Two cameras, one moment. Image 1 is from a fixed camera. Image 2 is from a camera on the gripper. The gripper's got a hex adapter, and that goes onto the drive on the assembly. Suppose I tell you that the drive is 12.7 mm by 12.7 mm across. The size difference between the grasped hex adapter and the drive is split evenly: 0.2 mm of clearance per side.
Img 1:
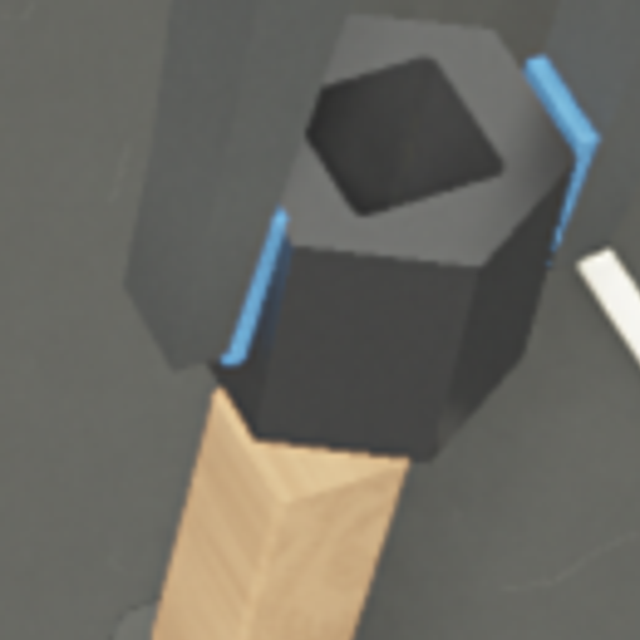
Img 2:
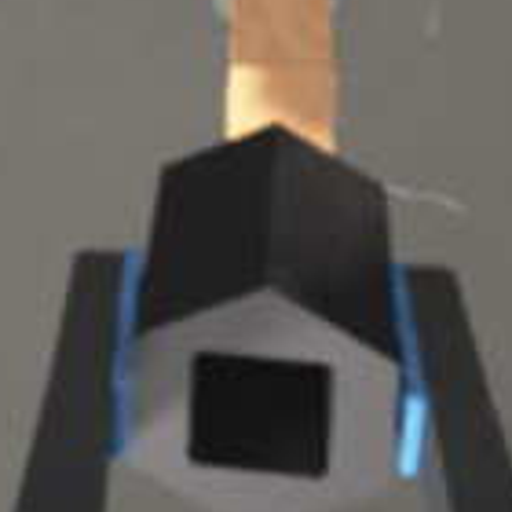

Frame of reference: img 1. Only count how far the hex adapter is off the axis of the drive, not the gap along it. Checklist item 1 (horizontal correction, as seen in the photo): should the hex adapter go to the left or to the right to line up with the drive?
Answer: Left
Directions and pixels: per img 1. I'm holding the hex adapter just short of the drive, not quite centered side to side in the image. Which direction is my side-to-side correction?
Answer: Leftward.
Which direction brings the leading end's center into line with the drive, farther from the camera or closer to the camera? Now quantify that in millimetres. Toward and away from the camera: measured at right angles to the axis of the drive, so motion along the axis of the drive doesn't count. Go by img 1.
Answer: farther, 3.3 mm
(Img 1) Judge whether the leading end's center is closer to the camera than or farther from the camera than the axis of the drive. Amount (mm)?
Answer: closer, 3.3 mm
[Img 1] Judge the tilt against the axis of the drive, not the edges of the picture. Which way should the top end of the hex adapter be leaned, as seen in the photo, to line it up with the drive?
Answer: Right
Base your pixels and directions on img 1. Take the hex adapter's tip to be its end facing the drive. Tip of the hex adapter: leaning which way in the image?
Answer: Right
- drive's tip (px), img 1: (311, 427)
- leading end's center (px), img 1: (349, 337)
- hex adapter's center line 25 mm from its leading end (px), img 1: (394, 136)
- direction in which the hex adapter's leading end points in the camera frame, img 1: [0.02, 0.58, 0.82]
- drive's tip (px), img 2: (281, 115)
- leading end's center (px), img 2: (269, 229)
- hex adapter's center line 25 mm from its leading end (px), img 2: (260, 413)
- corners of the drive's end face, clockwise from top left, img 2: (229, 67), (336, 71), (332, 162), (228, 157)
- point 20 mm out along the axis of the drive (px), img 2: (284, 229)
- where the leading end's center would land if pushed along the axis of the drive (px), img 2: (269, 136)
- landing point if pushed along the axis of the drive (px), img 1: (314, 458)
